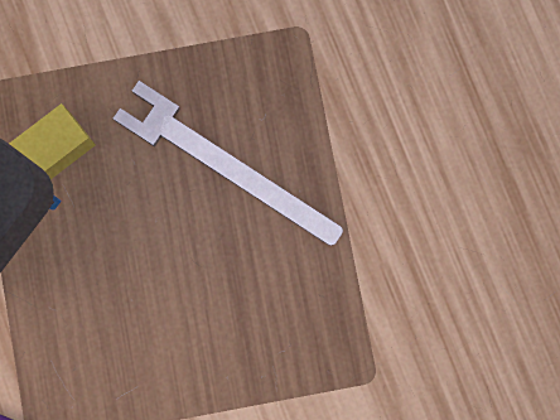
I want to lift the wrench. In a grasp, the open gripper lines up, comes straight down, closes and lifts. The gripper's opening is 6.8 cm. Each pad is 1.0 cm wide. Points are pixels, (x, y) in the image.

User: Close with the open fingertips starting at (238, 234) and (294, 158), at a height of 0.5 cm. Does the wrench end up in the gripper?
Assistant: Yes
